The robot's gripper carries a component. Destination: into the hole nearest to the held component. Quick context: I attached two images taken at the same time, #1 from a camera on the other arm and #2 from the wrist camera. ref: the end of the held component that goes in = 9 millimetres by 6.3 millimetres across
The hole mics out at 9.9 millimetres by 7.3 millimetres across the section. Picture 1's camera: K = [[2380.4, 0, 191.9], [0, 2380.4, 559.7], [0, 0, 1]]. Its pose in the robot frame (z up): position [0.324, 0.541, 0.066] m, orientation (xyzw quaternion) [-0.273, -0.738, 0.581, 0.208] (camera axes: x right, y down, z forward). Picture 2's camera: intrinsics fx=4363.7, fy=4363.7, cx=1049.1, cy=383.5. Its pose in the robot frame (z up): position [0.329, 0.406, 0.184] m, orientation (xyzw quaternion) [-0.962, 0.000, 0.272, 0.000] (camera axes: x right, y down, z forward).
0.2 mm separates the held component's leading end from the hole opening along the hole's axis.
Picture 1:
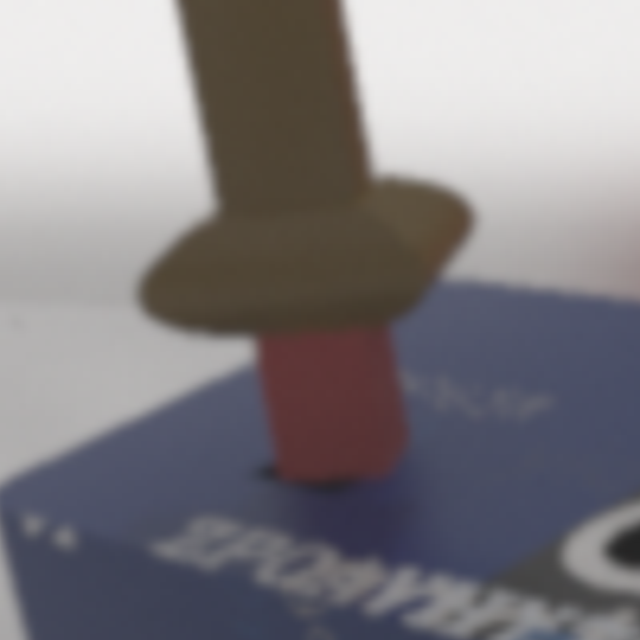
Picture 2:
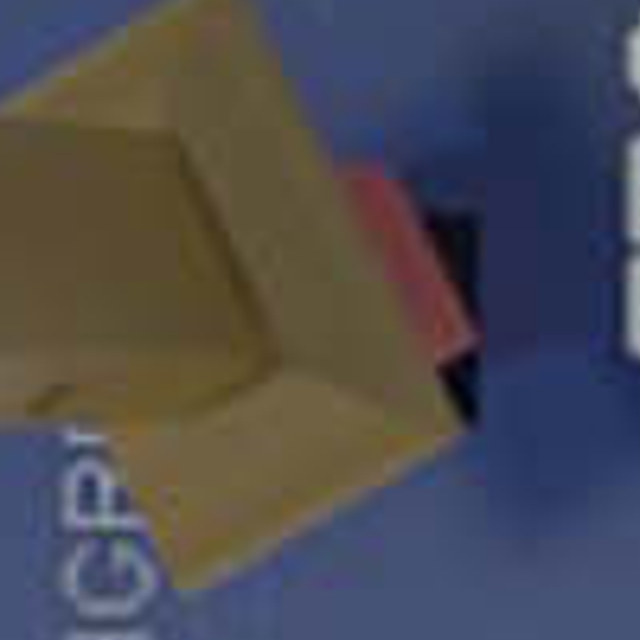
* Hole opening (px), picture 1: (323, 467)
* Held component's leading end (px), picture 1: (346, 462)
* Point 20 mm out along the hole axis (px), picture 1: (276, 221)
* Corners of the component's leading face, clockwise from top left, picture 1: (306, 450), (408, 444), (387, 475), (283, 480)
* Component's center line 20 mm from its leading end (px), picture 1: (299, 216)
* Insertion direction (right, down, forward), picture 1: [0.20, 0.90, 0.39]
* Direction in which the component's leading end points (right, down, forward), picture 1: [0.20, 0.90, 0.39]
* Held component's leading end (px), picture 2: (383, 288)
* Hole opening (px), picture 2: (407, 318)
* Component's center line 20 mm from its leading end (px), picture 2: (170, 278)
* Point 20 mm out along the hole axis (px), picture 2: (197, 311)
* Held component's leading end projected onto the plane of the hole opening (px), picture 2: (385, 289)
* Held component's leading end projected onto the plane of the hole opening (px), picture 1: (346, 464)
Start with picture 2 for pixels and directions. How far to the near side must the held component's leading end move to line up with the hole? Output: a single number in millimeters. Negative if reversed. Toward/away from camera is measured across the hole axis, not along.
1.2
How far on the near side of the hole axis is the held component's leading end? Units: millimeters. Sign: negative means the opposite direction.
-1.2
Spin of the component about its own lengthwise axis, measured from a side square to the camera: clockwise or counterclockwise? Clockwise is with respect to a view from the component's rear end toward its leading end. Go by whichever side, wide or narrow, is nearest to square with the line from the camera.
Counterclockwise
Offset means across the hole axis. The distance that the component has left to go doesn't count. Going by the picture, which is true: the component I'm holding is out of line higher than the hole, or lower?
higher
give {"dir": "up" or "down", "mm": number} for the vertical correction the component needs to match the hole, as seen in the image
{"dir": "down", "mm": 1.3}
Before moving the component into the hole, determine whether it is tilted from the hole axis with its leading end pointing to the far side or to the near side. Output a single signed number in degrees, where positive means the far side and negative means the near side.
0
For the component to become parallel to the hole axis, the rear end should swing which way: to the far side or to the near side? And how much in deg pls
0°
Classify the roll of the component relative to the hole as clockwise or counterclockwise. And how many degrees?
28° counterclockwise
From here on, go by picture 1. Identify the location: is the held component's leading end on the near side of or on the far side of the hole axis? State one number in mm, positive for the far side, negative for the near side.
-0.3
